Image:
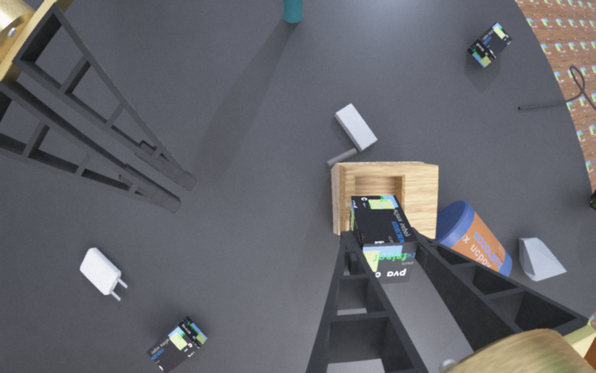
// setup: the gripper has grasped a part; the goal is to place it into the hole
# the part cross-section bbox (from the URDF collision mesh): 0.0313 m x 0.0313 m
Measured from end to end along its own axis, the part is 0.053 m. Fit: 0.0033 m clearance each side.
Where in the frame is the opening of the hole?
(379, 201)

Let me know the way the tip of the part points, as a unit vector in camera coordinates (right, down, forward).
[0.03, -0.46, 0.89]

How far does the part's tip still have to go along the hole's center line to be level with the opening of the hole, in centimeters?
1.59 cm

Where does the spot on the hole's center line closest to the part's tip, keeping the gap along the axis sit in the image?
(385, 205)

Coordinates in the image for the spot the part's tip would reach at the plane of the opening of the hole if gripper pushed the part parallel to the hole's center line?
(366, 210)

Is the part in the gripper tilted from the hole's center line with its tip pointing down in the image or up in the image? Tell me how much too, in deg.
up, 20°

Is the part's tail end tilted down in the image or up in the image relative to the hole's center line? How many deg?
down, 20°

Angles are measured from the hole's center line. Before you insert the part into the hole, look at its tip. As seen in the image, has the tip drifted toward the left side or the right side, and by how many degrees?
The right side, 2 degrees

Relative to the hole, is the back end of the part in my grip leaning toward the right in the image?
No

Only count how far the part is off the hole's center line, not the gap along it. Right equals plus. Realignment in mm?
10.3 mm

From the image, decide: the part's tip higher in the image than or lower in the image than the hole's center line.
lower

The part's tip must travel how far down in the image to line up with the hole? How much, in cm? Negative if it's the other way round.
-0.65

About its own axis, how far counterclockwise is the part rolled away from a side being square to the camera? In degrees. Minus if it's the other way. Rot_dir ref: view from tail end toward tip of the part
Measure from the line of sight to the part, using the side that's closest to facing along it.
-21
